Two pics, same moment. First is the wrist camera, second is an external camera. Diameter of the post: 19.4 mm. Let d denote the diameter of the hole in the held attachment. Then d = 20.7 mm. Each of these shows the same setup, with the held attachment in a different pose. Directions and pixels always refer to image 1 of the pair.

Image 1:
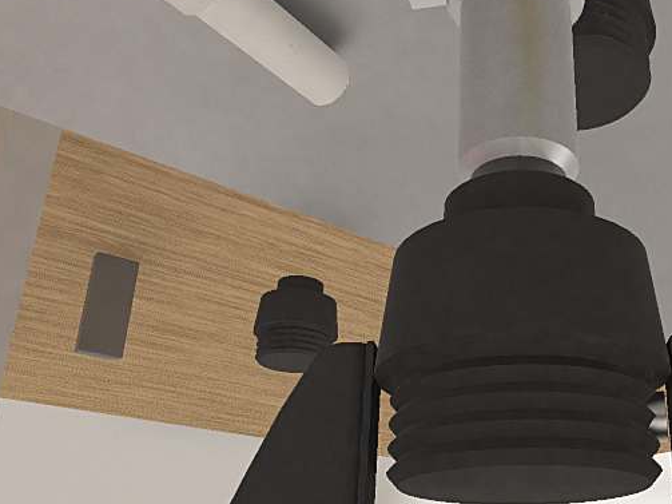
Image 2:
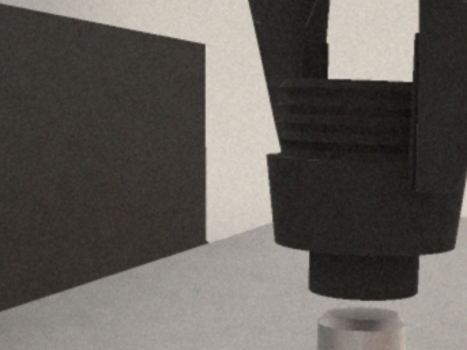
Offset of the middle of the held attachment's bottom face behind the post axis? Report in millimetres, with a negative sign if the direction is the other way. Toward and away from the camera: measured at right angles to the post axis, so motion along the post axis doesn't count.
0
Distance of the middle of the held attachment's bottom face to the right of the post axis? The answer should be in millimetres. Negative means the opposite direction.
0
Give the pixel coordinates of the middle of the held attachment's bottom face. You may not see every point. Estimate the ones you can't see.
(519, 207)
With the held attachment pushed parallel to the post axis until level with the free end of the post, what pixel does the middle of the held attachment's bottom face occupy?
(518, 181)
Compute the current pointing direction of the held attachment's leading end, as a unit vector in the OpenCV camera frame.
[-0.01, -0.92, 0.38]

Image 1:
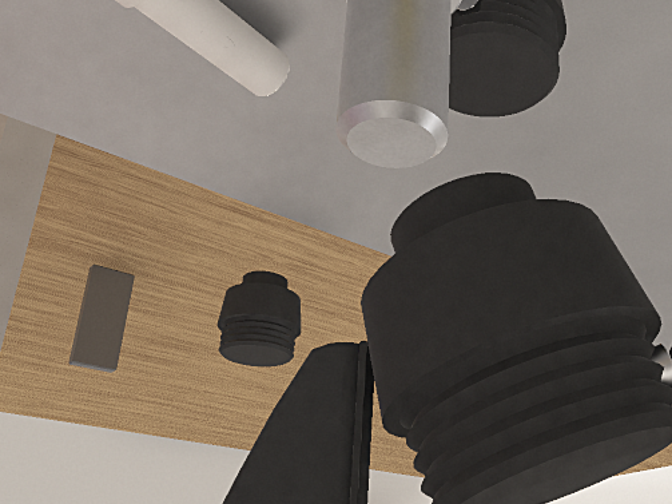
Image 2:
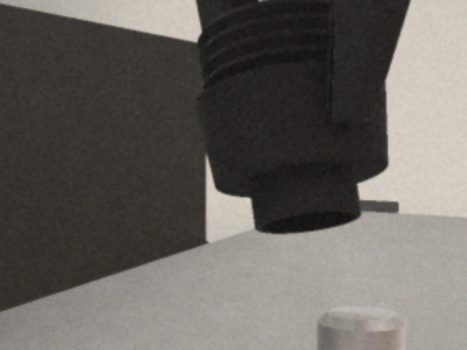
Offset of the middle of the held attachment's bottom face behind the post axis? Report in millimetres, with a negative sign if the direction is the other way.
-8
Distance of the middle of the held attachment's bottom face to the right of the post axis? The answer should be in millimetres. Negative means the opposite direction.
+12
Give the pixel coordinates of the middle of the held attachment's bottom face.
(462, 217)
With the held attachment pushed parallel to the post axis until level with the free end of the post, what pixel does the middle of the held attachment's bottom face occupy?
(463, 120)
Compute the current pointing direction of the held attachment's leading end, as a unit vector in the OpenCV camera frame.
[-0.34, -0.86, 0.38]

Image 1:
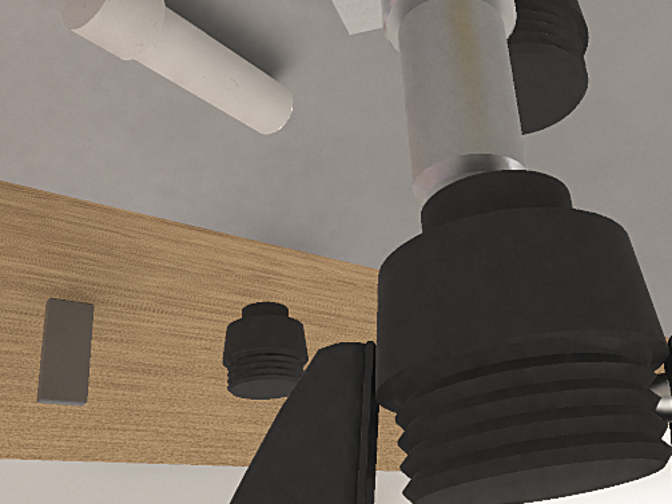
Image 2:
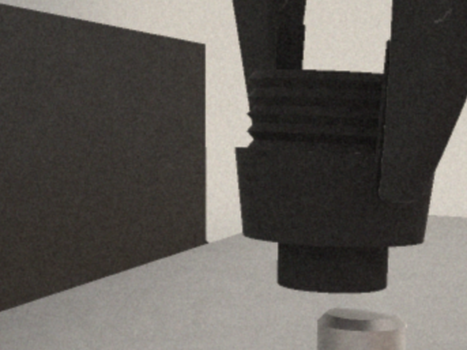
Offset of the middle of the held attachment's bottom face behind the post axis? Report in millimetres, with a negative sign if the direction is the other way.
-6
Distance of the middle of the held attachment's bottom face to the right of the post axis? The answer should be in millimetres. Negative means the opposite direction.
+3
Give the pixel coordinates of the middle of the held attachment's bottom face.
(495, 207)
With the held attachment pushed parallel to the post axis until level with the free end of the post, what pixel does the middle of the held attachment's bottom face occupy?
(491, 175)
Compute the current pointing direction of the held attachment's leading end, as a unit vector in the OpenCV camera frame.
[-0.15, -0.92, 0.36]

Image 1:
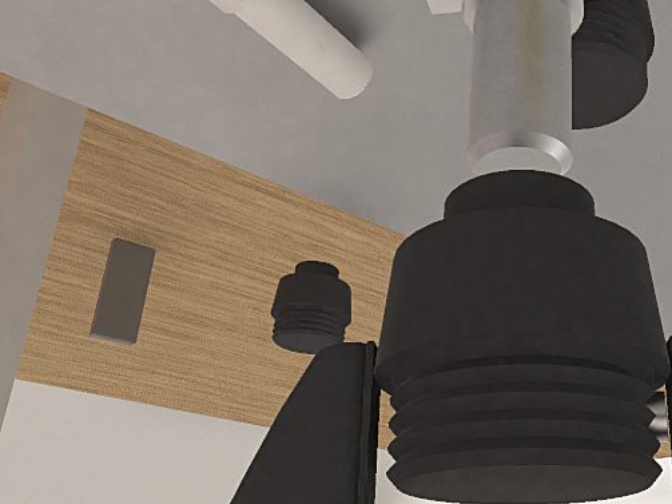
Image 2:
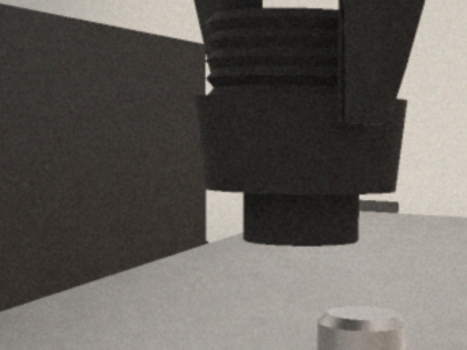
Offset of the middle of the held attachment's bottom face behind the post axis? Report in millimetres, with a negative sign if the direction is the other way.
-15
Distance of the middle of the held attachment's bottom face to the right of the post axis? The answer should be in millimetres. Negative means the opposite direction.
0
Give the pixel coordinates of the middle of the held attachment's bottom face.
(519, 207)
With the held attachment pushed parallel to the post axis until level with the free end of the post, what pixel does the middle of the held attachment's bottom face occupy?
(521, 121)
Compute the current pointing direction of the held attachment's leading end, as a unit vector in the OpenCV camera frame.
[-0.01, -0.92, 0.38]

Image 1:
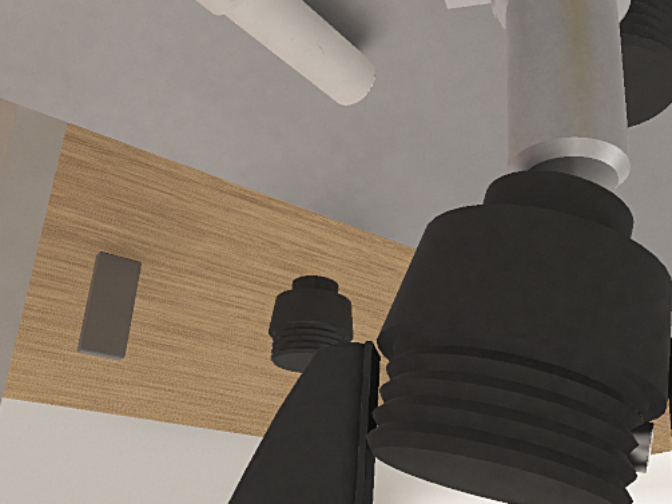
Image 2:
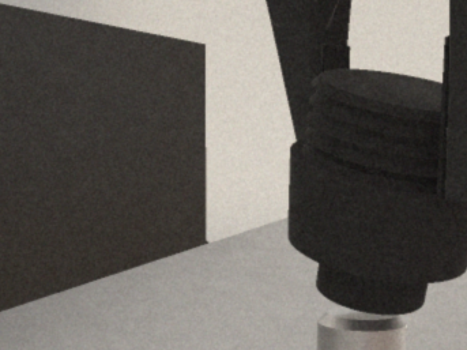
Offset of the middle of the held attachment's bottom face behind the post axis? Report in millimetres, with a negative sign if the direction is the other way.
0
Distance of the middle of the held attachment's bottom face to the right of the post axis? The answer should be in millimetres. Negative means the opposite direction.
-2
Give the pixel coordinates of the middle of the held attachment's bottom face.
(559, 210)
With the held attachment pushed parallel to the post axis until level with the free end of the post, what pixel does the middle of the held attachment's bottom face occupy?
(558, 184)
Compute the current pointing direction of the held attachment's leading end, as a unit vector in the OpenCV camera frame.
[0.23, -0.90, 0.36]

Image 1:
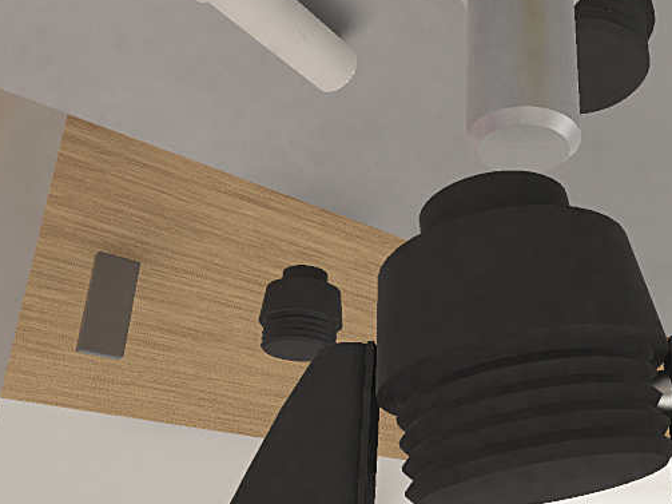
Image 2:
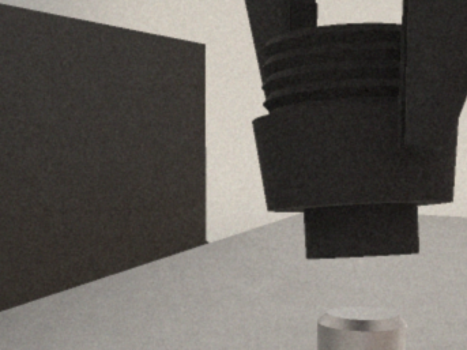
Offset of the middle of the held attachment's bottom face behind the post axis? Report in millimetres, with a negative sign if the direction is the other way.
-4
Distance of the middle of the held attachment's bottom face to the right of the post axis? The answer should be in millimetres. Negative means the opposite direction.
-5
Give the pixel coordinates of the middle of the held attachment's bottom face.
(493, 210)
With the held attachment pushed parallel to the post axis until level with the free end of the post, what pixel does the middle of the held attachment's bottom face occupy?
(493, 139)
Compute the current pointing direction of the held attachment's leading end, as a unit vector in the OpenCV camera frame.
[-0.16, -0.91, 0.39]
